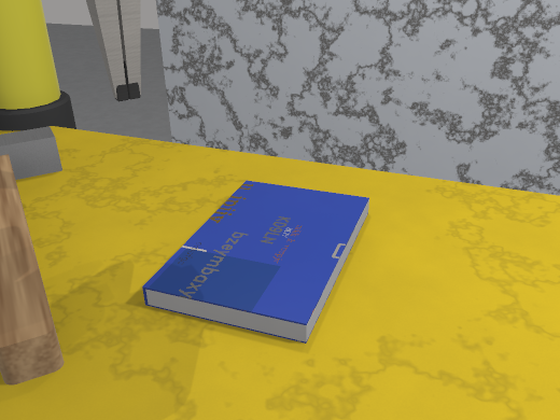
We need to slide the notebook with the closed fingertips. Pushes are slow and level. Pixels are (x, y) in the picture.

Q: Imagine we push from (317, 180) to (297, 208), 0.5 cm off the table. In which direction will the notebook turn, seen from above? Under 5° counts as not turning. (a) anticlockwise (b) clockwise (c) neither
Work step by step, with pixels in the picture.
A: In the picture, it goes mostly down.
The center of mass is at (270, 245).
The push's line passes through the center of mass.
Pushing down, through the center of mass, slides it with almost no turn.
Answer: c
